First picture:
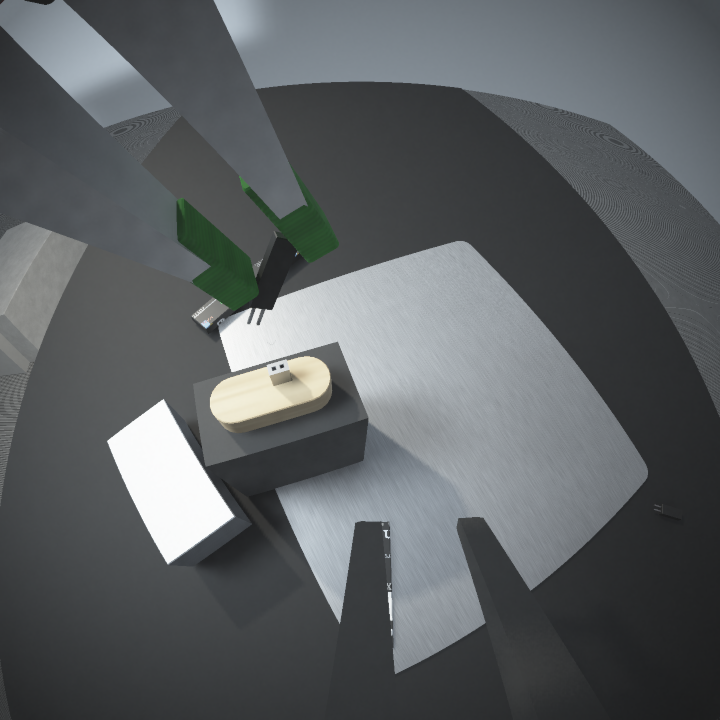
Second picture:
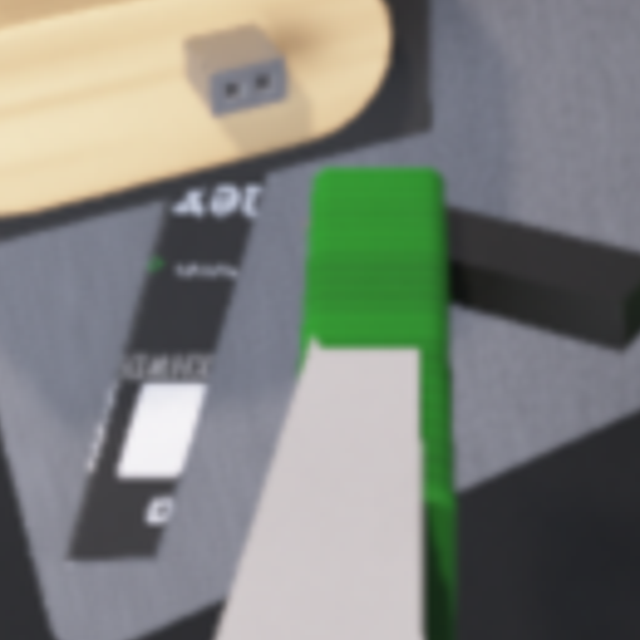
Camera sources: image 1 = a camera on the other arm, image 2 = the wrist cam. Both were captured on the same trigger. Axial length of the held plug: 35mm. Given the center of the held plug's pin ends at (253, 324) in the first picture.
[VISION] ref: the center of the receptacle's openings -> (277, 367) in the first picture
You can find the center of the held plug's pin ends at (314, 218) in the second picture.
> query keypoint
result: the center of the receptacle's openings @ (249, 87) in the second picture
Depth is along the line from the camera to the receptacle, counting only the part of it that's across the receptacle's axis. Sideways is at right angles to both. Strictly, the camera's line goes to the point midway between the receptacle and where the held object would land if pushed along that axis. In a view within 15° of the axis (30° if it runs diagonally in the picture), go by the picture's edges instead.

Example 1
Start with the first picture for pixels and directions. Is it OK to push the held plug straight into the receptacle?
Not yet. Swing the held plug's back end 30 degrees to the left and 6 degrees nearer to the camera, pivoting on its tip. Shift the held plug 0.37 cm to the right and 0.19 cm nearer to the camera. Then push it straight in.
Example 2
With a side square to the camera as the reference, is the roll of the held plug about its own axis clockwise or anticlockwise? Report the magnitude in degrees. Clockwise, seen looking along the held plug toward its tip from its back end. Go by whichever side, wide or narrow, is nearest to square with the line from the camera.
22 degrees anticlockwise
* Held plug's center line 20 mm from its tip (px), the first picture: (270, 277)
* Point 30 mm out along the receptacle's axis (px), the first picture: (263, 322)
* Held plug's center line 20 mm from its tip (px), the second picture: (491, 264)
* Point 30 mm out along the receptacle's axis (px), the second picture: (355, 228)
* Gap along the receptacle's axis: 2.91 cm
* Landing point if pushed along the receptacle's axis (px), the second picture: (215, 82)
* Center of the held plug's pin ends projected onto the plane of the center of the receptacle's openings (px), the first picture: (268, 366)
